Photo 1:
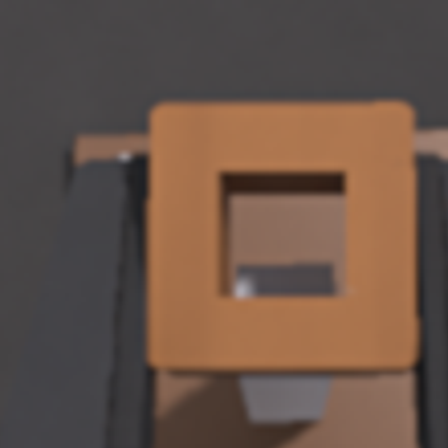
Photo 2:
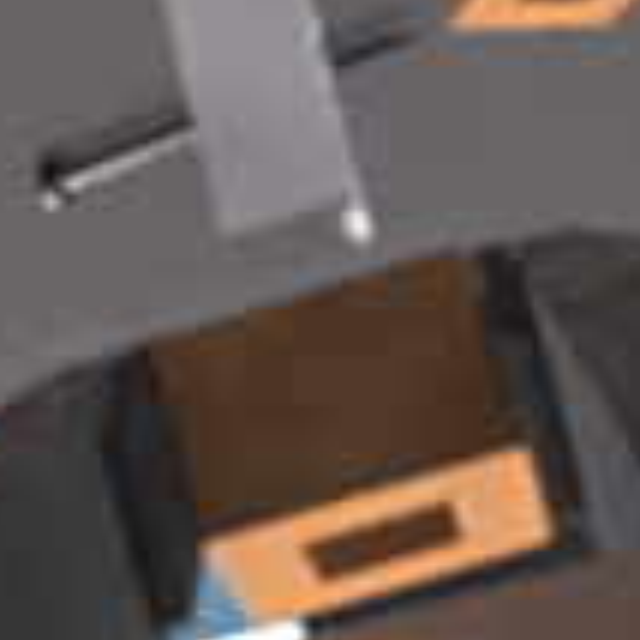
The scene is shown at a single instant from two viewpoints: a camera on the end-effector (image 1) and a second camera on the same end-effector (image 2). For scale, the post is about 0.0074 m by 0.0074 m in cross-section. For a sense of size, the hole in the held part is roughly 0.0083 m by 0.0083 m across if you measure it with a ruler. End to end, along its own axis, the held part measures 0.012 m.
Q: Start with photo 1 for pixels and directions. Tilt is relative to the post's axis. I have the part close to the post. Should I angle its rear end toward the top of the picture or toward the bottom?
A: Top
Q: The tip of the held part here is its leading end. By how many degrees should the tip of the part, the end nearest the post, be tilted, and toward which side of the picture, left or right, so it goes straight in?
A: 2° to the left
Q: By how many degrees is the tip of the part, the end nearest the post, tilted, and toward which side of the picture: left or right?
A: 2° to the right
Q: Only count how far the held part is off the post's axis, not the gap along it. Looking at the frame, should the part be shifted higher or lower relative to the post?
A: Lower
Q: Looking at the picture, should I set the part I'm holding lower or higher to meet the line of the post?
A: lower
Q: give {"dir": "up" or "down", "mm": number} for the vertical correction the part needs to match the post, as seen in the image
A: {"dir": "down", "mm": 3.6}
